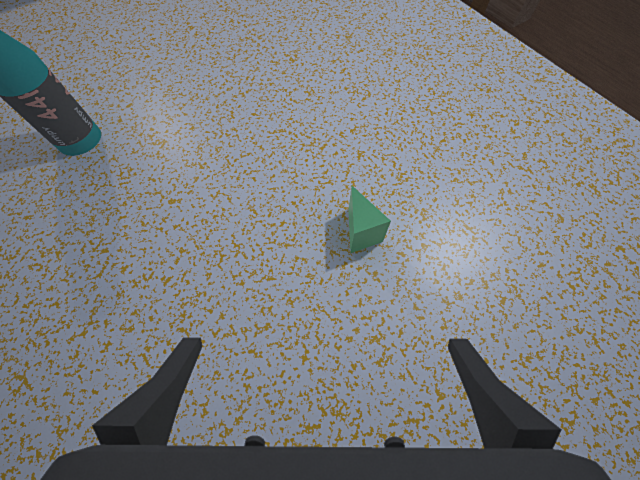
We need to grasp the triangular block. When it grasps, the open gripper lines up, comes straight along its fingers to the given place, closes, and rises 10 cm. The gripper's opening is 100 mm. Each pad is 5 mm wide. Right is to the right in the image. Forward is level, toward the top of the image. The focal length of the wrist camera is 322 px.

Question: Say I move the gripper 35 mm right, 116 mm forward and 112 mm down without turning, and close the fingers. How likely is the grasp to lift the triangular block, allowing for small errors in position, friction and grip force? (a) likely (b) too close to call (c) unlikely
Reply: a
